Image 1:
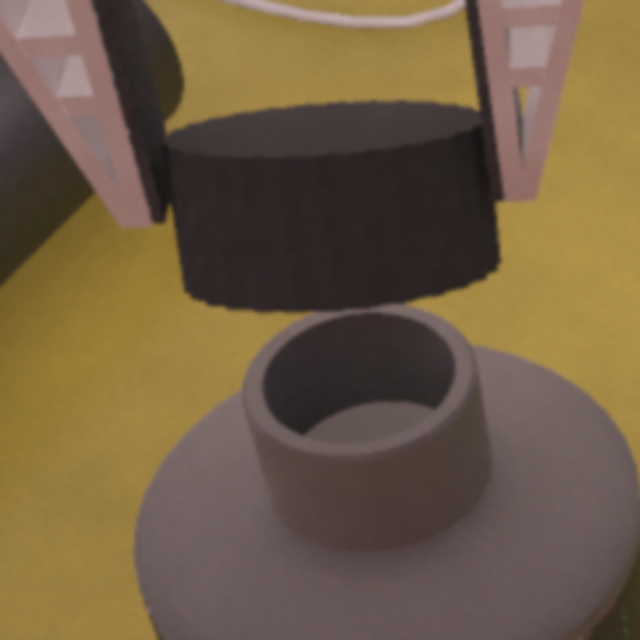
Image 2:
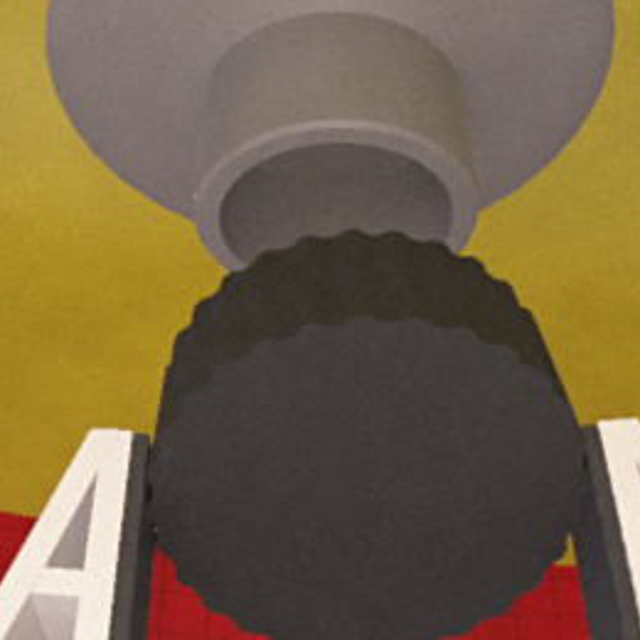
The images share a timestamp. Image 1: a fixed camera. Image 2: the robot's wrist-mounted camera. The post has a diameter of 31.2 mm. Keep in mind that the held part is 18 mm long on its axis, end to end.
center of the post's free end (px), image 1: x=359, y=376
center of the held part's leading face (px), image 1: x=344, y=273
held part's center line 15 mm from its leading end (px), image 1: x=329, y=152
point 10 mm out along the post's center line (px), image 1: x=346, y=319
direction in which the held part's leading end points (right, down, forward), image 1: [0.04, 0.92, 0.39]
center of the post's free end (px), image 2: x=336, y=222
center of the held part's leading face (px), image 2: x=358, y=400
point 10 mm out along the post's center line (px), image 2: x=338, y=294
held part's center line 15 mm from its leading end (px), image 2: x=367, y=484
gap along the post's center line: 20.8 mm
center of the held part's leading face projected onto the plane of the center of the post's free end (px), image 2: x=351, y=244
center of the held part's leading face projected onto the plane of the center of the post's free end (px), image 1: x=371, y=395
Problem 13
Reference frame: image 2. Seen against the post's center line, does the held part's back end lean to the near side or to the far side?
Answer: near side
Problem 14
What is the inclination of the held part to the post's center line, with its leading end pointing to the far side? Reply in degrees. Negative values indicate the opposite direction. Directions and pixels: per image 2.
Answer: 26
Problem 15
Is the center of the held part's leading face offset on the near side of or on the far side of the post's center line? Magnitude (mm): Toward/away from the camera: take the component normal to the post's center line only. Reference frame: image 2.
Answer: far side, 4.1 mm
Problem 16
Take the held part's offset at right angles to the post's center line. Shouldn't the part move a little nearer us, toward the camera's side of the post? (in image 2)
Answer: Yes
